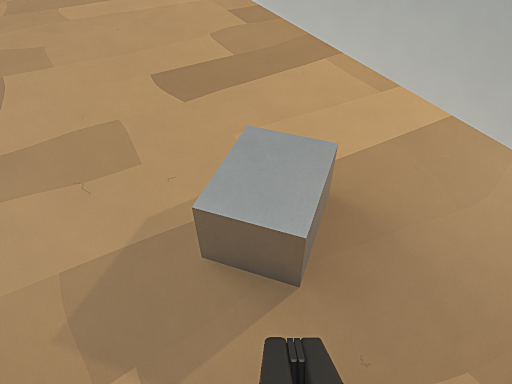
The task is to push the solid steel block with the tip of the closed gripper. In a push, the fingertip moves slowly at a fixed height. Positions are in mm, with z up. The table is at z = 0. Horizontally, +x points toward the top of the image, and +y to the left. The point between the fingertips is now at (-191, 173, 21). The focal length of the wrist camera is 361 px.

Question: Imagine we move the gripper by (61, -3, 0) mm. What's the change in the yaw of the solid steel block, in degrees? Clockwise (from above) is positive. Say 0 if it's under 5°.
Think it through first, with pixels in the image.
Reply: The push goes from (293, 369) to (290, 222).
In the image, it goes mostly up.
The center of mass is at (271, 199). Projected to the push's height, it's at (271, 193).
The push's line passes right of the center of mass.
Pushing up, right of the center of mass, turns it counterclockwise.
Answer: -15

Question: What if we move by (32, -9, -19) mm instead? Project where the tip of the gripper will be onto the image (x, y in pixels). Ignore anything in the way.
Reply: (307, 304)

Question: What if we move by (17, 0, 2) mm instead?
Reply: (290, 314)
